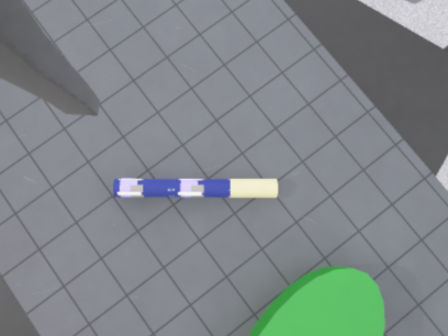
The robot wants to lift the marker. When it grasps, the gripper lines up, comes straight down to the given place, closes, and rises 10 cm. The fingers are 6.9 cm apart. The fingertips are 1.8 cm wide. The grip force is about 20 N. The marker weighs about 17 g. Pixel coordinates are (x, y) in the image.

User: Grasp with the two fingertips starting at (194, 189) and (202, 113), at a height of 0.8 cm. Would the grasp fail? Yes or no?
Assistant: Yes
